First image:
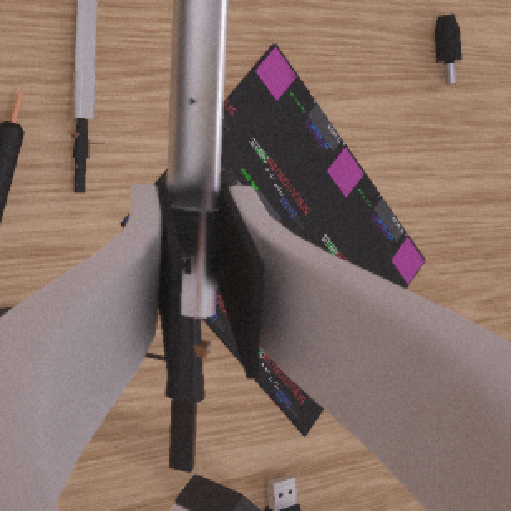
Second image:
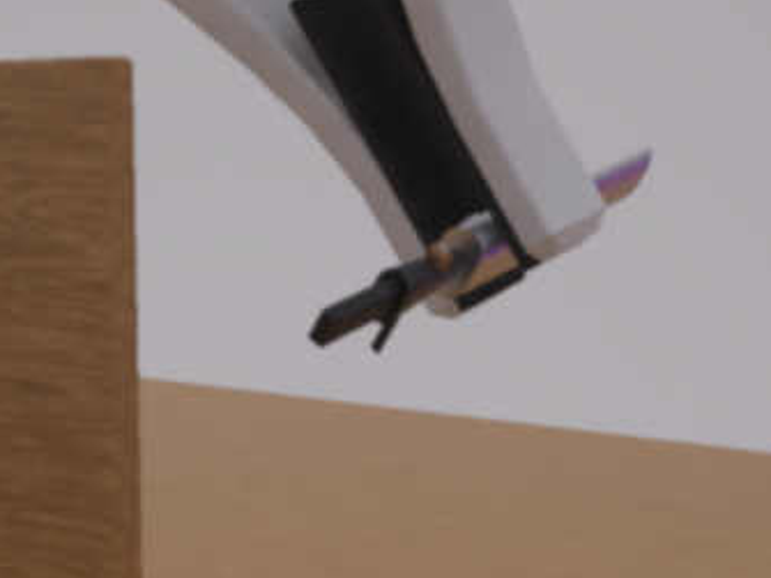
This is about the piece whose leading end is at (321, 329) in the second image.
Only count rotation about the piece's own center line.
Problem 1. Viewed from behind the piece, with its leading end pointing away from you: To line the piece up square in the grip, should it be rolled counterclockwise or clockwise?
Counterclockwise
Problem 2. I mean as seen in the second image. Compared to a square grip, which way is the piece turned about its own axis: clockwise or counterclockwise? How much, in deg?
Counterclockwise, 23 degrees
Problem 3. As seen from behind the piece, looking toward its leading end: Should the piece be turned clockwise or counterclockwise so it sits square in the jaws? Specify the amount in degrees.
Counterclockwise, 23 degrees
